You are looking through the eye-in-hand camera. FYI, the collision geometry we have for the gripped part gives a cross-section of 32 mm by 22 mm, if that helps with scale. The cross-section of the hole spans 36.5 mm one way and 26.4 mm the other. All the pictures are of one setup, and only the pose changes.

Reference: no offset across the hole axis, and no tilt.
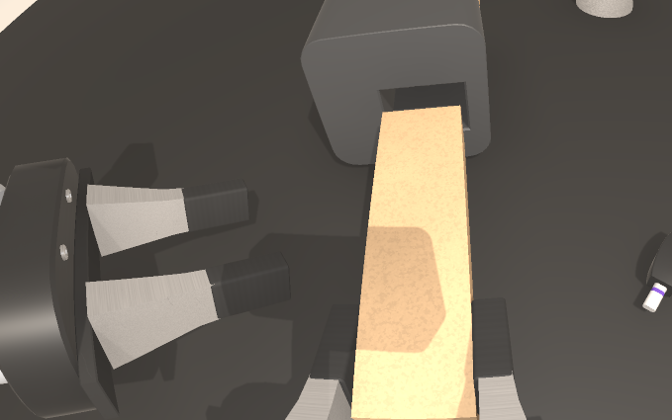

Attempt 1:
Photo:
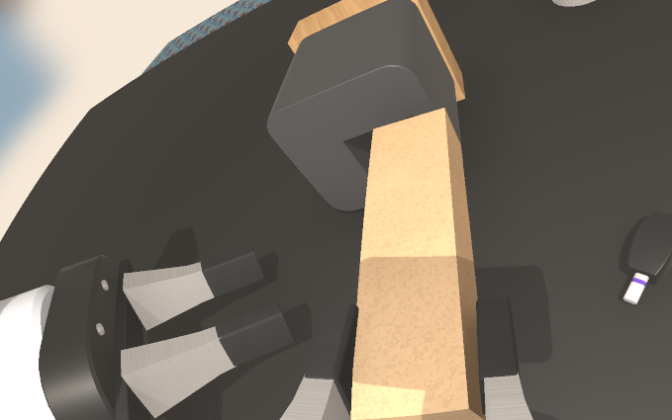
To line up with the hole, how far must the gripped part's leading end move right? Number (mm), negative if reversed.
-12

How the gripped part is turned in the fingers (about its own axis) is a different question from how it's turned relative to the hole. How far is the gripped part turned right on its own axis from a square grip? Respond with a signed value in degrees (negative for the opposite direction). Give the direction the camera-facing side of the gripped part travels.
-13

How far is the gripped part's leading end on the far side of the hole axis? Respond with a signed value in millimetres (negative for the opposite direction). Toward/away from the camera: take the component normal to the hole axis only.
-17

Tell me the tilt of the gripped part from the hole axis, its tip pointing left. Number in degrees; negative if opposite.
0
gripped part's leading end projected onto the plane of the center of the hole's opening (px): [417, 122]
